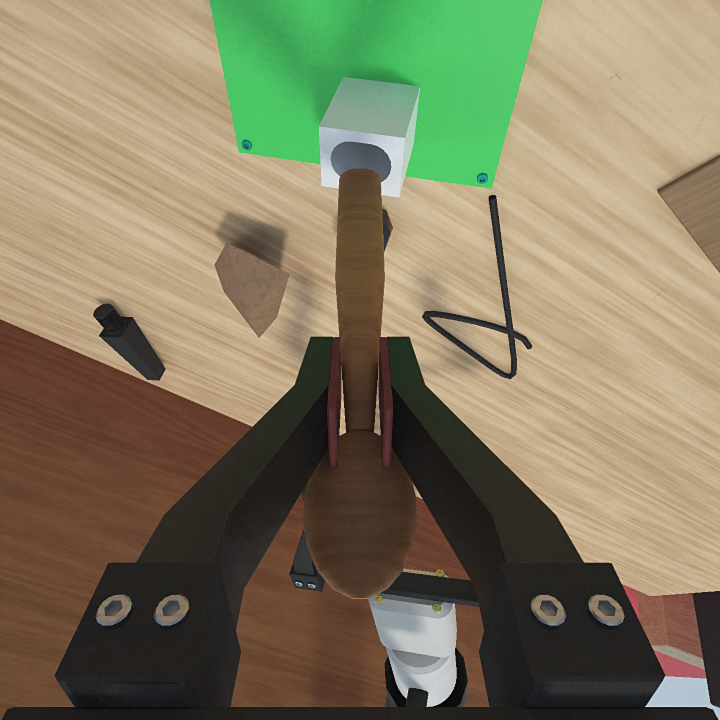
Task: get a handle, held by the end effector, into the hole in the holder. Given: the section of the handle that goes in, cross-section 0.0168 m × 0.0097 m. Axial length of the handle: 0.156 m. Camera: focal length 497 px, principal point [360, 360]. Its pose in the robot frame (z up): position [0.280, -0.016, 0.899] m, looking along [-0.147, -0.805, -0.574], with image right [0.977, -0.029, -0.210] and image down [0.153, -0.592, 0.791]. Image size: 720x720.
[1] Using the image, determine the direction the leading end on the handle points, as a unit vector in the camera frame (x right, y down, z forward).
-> [0.00, -0.82, 0.58]
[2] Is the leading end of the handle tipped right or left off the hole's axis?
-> Left
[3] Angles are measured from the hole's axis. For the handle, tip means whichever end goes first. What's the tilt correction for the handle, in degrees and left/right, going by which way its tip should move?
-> 12° right
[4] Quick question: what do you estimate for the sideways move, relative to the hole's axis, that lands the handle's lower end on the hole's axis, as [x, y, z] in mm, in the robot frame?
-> [0.2, 4.3, 0.0]
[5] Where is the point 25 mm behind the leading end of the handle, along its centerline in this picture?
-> [360, 215]
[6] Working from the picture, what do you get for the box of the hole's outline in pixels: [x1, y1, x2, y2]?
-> [330, 141, 391, 184]
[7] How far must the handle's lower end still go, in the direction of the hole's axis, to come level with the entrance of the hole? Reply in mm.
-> 1.2 mm
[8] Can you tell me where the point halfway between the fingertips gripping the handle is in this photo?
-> [360, 364]
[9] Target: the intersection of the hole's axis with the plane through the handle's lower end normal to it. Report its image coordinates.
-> [360, 165]
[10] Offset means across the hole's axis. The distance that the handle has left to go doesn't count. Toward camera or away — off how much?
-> 4.1 mm away from the camera.
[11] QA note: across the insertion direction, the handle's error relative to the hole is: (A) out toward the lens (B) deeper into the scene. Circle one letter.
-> B
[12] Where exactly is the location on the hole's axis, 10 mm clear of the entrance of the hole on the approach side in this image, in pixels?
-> [355, 178]
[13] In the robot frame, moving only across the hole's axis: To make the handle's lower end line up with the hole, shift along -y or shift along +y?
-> +y
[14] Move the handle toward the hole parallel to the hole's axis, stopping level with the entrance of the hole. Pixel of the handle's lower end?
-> [360, 173]
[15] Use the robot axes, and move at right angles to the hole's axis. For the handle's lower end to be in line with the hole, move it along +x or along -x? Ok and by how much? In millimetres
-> 0.2 mm +x
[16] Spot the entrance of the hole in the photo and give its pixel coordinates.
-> [360, 163]
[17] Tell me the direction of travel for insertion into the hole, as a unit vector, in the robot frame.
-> [0.00, 0.00, -1.00]
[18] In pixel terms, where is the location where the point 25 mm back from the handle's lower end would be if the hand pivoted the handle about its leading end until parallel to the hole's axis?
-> [345, 213]
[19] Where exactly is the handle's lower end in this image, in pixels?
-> [360, 174]
